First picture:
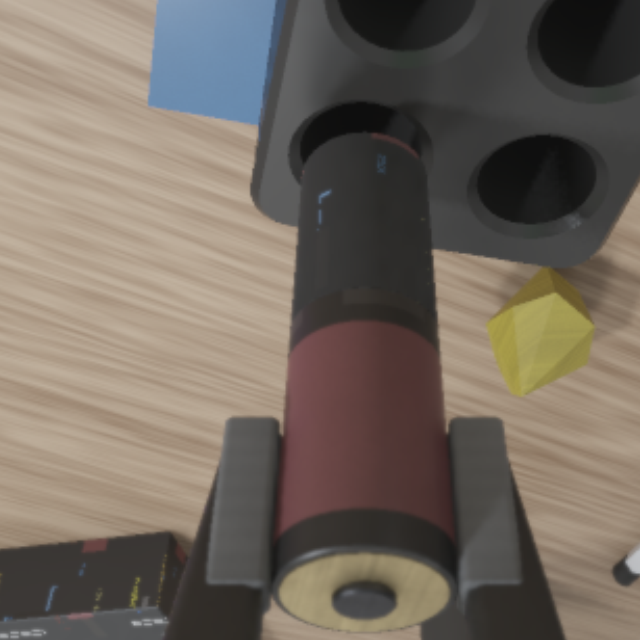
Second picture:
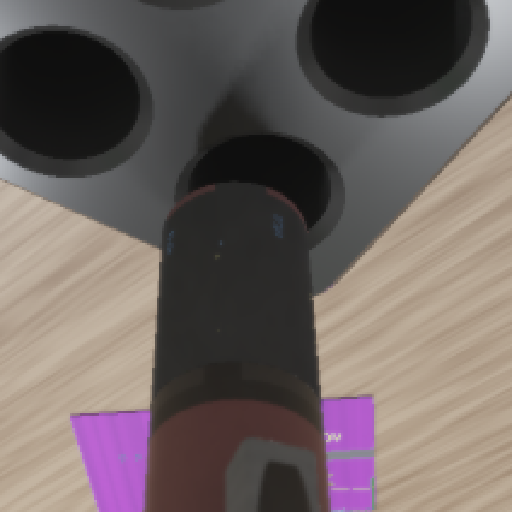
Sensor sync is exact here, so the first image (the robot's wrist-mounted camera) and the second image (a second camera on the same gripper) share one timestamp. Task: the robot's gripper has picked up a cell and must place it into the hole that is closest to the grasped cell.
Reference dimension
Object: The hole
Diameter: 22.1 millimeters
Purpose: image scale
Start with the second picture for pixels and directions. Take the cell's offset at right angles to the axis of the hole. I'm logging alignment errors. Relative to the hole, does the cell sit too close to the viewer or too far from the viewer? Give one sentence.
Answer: It sits too close to the viewer.
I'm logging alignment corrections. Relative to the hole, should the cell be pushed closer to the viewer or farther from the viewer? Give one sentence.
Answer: It should be pushed farther from the viewer.
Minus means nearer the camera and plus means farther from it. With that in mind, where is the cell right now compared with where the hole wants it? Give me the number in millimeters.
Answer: -2.0 mm
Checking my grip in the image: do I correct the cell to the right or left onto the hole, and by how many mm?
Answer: Right, 3.8 mm
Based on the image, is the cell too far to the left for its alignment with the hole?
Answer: Yes
